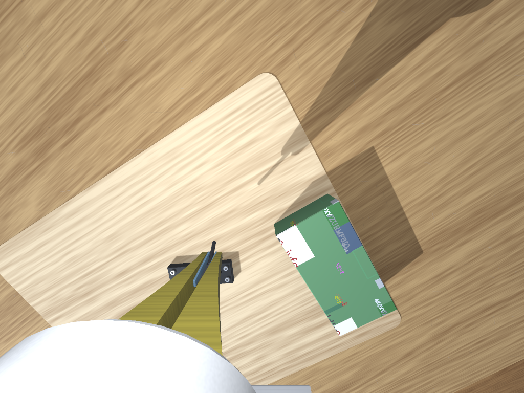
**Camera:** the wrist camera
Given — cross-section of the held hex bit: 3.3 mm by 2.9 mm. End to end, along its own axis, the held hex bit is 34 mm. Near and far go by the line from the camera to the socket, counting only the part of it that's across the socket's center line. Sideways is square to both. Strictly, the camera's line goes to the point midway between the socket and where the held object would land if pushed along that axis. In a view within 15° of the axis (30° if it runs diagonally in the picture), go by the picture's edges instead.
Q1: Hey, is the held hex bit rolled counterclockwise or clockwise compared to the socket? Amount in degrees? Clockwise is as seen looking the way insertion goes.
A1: Unclear from this view: somewhere between 16 degrees clockwise and 68 degrees counterclockwise. I'd look again from closer, or from another side.
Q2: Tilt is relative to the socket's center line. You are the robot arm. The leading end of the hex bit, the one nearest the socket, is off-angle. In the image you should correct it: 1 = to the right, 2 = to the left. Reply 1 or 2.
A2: 1
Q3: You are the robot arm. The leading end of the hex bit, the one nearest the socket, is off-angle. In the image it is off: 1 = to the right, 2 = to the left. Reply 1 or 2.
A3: 2
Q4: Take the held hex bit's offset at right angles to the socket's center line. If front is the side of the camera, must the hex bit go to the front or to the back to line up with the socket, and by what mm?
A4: To the back, 44 mm.
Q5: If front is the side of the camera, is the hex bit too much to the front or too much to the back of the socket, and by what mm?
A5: Too much to the front, 44 mm.
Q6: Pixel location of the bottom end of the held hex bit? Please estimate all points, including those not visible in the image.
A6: [214, 242]
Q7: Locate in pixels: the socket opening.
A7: [220, 271]
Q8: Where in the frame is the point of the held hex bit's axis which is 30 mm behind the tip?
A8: [210, 261]
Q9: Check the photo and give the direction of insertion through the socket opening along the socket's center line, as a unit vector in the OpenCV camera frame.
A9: [0.00, -0.21, 0.98]
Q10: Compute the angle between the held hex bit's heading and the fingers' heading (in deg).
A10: 9 degrees
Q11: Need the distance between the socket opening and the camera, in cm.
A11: 22.6 cm
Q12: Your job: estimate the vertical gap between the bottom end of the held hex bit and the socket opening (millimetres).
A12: 25 mm
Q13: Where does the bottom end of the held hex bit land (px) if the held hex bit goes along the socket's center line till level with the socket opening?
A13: [220, 231]
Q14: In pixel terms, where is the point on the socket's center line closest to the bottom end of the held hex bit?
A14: [214, 287]
